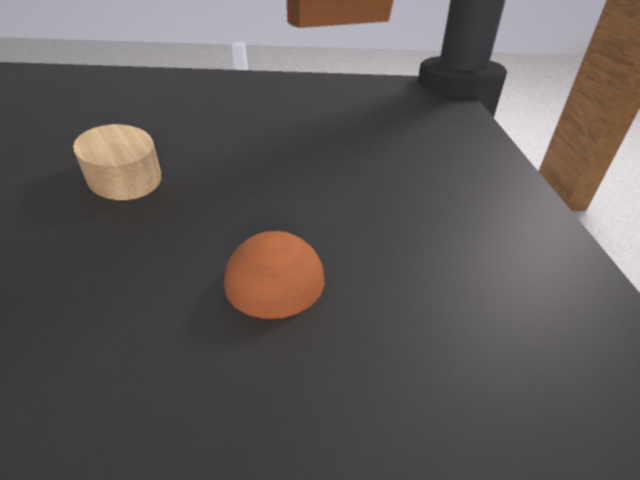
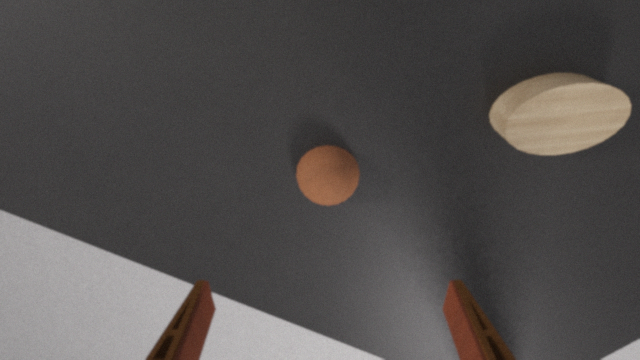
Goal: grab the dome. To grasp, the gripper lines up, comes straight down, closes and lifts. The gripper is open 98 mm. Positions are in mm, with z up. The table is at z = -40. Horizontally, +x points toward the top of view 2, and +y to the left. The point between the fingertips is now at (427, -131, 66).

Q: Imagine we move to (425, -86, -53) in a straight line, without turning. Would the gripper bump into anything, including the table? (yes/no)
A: yes
